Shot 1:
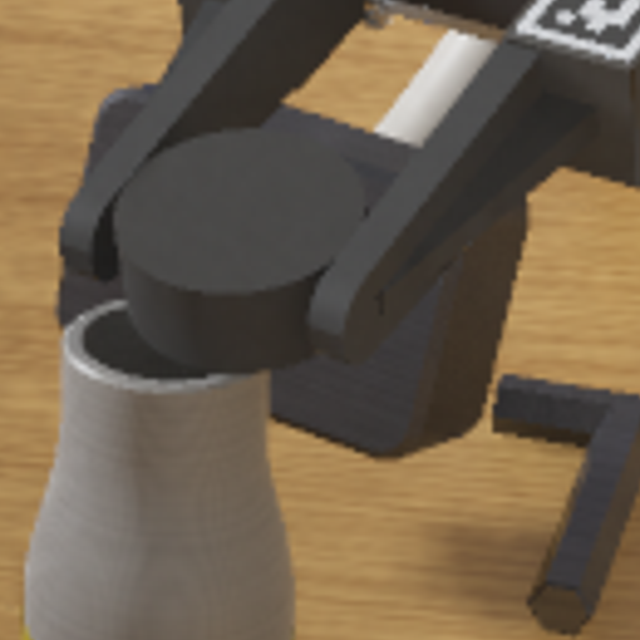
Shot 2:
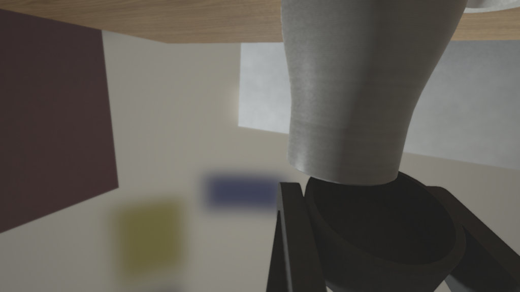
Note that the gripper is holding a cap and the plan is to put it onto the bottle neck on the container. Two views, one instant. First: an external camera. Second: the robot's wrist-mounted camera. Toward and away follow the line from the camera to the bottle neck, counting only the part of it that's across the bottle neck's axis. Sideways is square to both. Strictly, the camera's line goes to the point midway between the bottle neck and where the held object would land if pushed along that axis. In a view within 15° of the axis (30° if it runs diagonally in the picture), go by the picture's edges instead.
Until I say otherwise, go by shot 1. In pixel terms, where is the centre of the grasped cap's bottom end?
[250, 290]
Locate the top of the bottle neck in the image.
[166, 341]
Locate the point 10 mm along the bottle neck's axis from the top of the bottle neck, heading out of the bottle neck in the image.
[168, 265]
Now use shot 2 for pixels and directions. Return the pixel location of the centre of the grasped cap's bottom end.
[378, 202]
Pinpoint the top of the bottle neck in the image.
[338, 164]
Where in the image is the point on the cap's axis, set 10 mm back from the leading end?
[364, 233]
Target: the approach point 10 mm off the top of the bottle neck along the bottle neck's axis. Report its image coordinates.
[332, 202]
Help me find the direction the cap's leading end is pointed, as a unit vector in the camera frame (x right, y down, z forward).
[0.04, -0.84, -0.54]
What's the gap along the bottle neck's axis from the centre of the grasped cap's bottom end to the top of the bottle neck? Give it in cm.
0.4 cm
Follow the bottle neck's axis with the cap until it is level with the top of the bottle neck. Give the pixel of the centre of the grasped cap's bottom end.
[382, 182]
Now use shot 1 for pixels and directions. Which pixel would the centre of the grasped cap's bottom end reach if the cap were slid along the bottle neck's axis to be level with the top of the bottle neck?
[249, 323]
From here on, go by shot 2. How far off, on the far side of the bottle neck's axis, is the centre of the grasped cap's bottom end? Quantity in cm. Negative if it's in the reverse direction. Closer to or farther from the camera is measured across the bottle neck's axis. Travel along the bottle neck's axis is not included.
-0.6
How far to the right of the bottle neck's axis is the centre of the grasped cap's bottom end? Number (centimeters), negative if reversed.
0.9
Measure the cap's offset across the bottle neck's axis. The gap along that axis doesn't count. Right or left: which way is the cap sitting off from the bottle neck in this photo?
right
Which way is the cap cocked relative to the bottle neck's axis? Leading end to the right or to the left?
right
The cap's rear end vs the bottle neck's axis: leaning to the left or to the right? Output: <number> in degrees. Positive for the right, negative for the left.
-6
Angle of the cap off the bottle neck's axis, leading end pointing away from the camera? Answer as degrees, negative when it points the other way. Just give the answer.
-16
